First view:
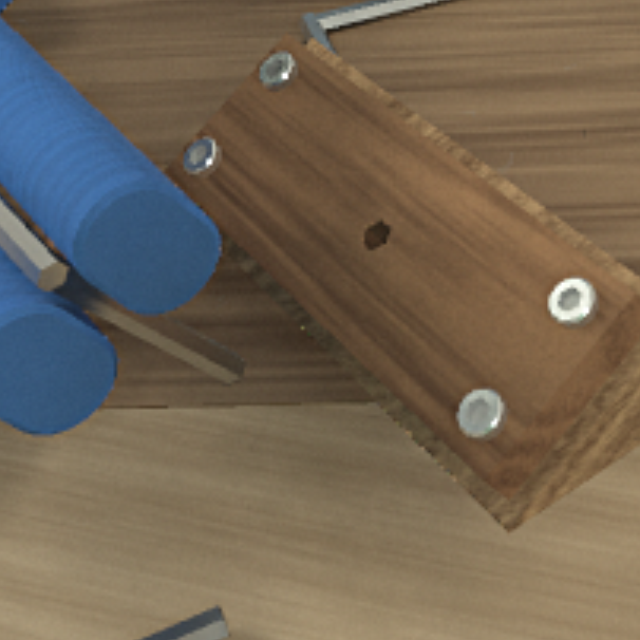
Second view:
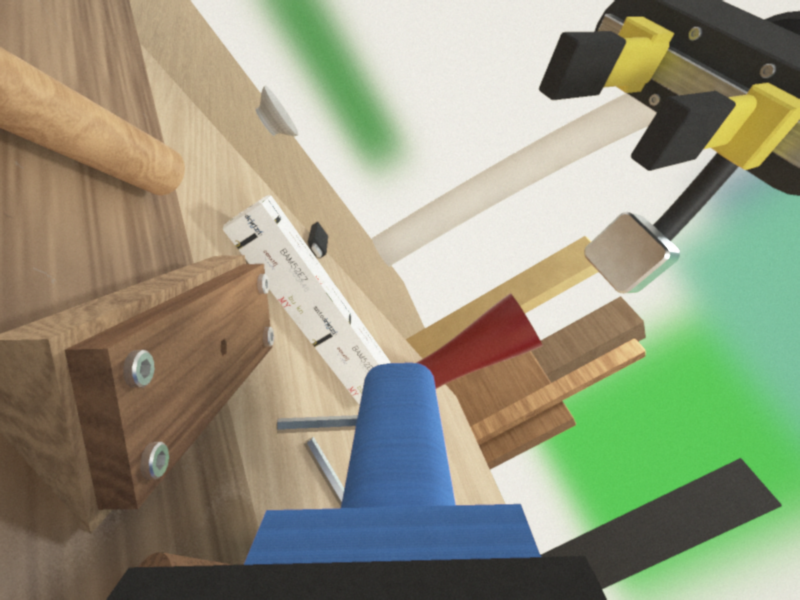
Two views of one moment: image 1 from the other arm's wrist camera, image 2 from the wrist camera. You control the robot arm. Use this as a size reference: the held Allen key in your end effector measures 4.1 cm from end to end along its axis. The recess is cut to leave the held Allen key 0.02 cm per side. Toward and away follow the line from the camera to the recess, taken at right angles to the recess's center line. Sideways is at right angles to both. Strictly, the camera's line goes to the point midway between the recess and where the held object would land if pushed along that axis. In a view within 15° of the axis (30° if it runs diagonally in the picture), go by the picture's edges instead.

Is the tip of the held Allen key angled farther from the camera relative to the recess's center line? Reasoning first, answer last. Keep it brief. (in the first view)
Tip at [233, 369]
30 mm back along its center line: [91, 292]
If it were straight, that would be at [82, 262]
The difference has a component of 23.5 px closer to the camera
At about 5.82 px/mm, that's 23.5 / 5.82 = 4.0 mm
Its back end leans asin(4.0 / 30) = 8° that way, so its tip points farther from the camera
So: Yes

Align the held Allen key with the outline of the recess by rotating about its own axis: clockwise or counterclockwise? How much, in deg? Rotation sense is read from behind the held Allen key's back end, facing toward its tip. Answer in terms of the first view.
0°

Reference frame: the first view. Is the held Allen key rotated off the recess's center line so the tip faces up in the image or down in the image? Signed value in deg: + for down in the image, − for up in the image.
-3

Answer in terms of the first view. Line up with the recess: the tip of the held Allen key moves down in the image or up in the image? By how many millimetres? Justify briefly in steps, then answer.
Tip at [233, 369], recess at [375, 235]
Gap along the axis ≈ 9.5 mm
Pushed straight in, it lands at [275, 398]
Its miss has a component of 190.0 px down in the image
Scale that way ≈ 7.78 px/mm
Offset = 190.0 / 7.78 = 24.4 mm
So: 24.4 mm up
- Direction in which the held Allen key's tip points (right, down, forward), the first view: [0.42, 0.47, 0.78]
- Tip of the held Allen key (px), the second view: [277, 425]
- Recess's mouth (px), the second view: [223, 347]
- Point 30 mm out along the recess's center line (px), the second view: [346, 344]
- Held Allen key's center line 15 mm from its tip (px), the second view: [334, 423]
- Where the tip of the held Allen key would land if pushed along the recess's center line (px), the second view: [242, 426]

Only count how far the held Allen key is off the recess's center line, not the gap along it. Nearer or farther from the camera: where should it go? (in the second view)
nearer

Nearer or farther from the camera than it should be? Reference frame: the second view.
farther
